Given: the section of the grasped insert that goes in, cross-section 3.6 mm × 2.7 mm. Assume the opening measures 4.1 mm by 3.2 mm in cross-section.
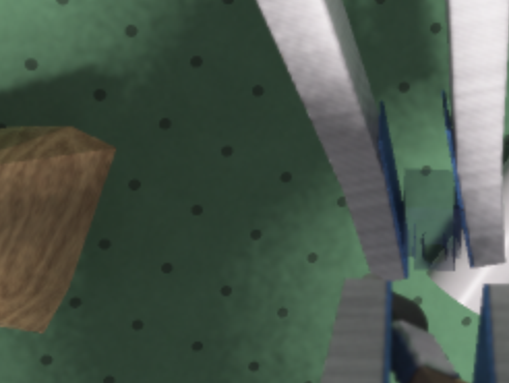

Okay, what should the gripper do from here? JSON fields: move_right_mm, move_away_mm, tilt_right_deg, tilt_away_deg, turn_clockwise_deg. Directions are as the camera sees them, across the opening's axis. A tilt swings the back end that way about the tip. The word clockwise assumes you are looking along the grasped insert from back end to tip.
{"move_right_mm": 9.9, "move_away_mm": -2.1, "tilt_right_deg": -12, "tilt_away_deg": 0, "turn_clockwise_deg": -26}
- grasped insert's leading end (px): (372, 282)
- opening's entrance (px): (435, 253)
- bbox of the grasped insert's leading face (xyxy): [361, 272, 383, 291]
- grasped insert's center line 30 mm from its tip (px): (418, 362)
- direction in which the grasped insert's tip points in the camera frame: [-0.21, -0.29, 0.94]
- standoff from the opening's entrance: 6 mm
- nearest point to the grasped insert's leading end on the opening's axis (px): (436, 267)
